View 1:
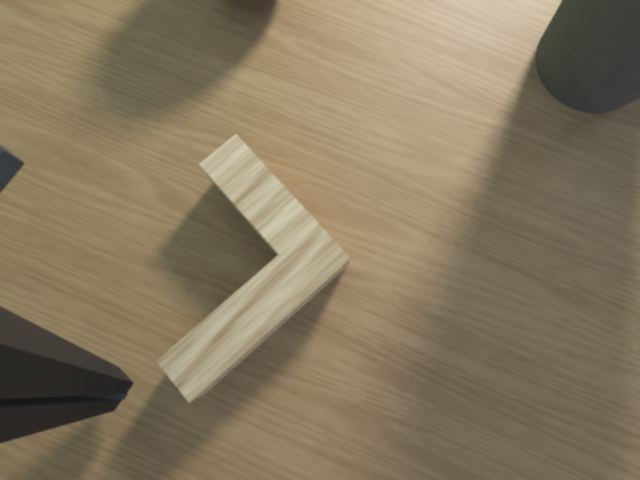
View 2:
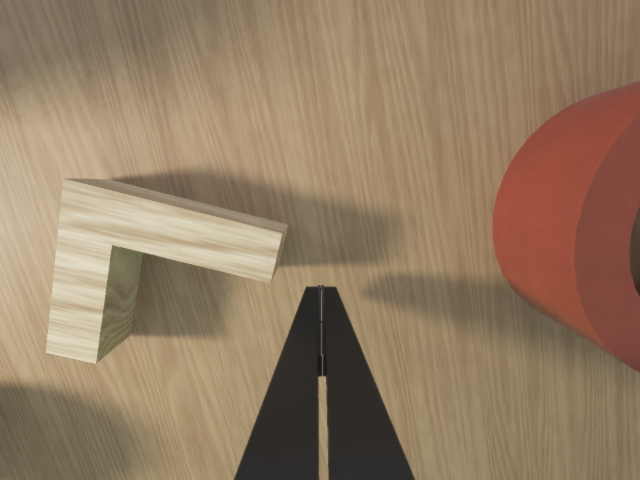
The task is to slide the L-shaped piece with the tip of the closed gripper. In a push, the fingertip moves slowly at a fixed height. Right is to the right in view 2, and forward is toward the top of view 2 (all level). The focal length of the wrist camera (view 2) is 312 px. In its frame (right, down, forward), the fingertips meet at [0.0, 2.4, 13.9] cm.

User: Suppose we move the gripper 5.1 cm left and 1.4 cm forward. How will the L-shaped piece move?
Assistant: It slides along with almost no turn.

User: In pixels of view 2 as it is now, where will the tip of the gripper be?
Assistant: [203, 264]

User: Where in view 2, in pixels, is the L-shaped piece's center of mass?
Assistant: [150, 252]

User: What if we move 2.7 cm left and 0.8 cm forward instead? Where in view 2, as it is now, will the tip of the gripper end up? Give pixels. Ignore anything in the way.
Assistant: [259, 277]
